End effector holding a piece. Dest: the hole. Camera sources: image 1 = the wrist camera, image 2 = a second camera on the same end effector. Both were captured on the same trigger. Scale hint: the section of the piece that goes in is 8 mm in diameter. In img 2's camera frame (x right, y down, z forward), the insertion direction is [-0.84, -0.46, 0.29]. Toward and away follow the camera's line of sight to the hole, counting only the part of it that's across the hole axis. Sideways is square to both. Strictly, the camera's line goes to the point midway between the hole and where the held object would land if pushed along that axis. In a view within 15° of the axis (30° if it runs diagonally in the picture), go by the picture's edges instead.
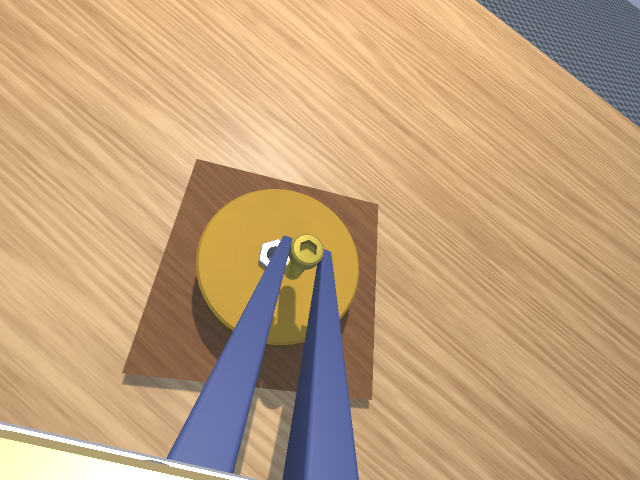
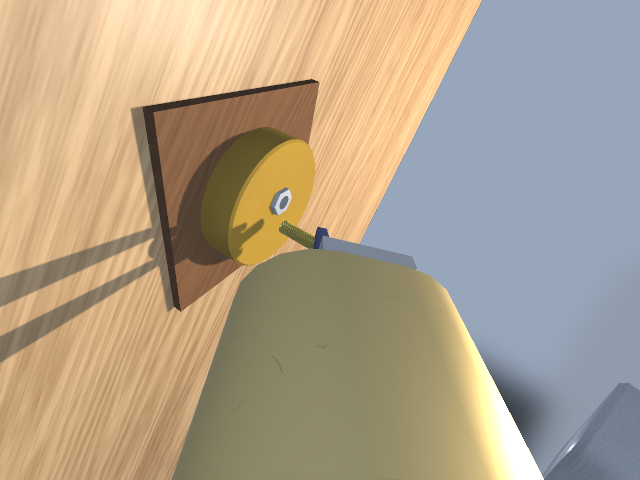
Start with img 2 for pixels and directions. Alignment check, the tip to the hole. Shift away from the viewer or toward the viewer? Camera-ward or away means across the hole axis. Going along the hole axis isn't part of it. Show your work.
Img 2: tip at (282, 226), hole at (283, 202)
Img 1: tip at (292, 271), hole at (275, 254)
Let g be the gap along the axis, d the offset away from img 2's camera, and s the offset downward in img 2
s ≈ 12.1 mm
In img 2 it looks 5.5 mm out along the axis: 0.9 g + 0.44 d - 0.02 s = 5.5
In img 1 it looks -4.3 mm out along the axis: 0.36 g + 0.82 d - 0.44 s = -4.3
Solving: g = 7.3 mm, d = -2.0 mm
Final answer: away

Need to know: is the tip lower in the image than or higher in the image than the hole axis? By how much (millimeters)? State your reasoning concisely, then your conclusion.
Tip at (282, 226), hole at (283, 202)
Gap along the axis ≈ 7.3 mm
Pushed straight in, it lands at (272, 220)
Its miss has a component of 21.0 px toward the bottom of the picture
Scale that way ≈ 1.74 px/mm
Offset = 21.0 / 1.74 = 12.1 mm
Final answer: lower, 12.1 mm

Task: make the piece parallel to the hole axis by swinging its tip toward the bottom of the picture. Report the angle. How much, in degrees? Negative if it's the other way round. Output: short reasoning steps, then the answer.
Tip at (282, 226)
20 mm back along its center line: (312, 242)
If it were straight, that would be at (312, 242)
The difference has a component of 0.5 px toward the bottom of the picture
At about 1.83 px/mm, that's 0.5 / 1.83 = 0.3 mm
Its rear end leans asin(0.3 / 20) = 1° that way, so its tip points toward the top of the picture
Final answer: 1

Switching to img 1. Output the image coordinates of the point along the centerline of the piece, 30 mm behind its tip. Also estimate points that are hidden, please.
(308, 248)

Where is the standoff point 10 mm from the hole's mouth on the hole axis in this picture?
(278, 247)

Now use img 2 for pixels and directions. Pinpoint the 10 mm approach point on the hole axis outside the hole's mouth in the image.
(298, 210)

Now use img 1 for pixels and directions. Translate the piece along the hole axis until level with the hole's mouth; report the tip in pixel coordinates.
(289, 276)
